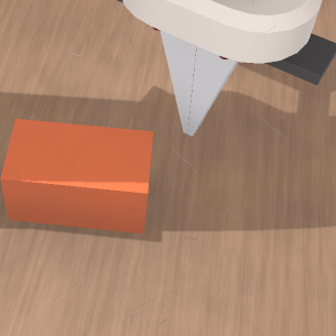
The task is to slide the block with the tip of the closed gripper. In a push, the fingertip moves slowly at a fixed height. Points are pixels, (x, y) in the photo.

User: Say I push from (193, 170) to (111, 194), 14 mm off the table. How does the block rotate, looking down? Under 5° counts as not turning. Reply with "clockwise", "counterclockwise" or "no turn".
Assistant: clockwise

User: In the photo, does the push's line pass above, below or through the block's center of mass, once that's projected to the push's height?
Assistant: Below it

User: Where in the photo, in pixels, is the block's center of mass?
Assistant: (79, 176)
